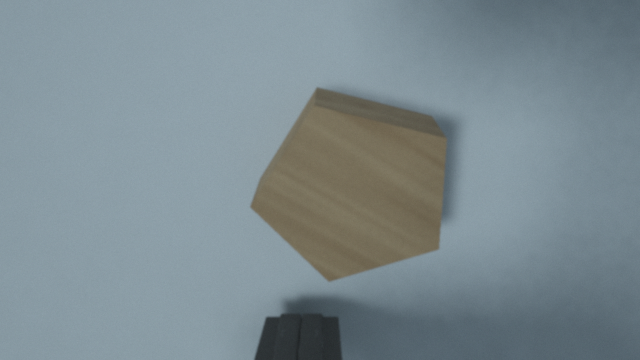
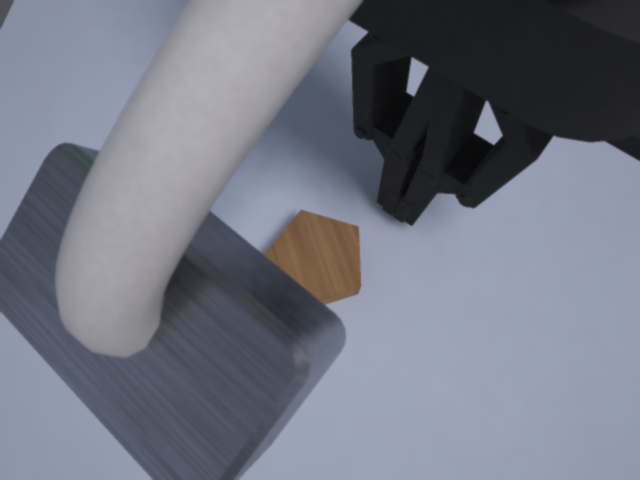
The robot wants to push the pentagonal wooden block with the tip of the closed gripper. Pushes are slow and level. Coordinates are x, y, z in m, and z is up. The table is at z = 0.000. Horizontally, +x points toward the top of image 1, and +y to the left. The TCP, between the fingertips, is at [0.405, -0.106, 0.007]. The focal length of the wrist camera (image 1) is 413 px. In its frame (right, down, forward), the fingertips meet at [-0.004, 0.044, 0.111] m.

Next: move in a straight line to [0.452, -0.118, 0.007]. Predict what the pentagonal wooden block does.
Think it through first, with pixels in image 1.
The push goes from [303, 343] to [354, 192].
In image 1, it goes mostly up.
The center of mass is at [353, 186].
The push's line passes through the center of mass.
Pushing up, through the center of mass, slides it with almost no turn.
Answer: It slides along with almost no turn.

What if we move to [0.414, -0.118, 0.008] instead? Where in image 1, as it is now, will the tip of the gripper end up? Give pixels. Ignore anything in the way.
[351, 321]
